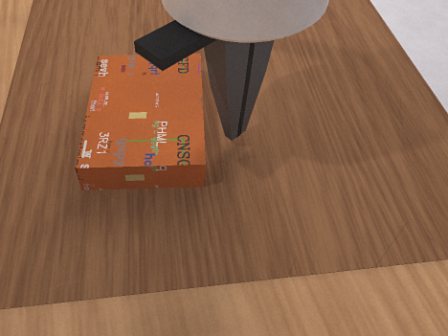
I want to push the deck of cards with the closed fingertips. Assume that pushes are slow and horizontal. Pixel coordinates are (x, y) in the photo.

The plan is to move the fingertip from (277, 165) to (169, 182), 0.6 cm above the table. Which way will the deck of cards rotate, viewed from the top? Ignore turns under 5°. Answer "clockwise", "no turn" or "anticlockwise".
clockwise
